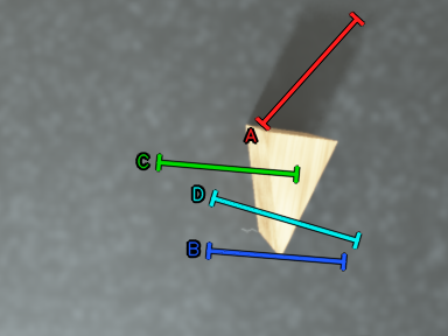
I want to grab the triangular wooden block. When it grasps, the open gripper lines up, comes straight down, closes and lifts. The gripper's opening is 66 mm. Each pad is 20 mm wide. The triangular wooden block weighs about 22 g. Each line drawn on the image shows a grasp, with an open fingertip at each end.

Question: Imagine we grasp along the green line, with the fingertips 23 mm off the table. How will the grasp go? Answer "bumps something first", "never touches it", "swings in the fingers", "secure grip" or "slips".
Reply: bumps something first
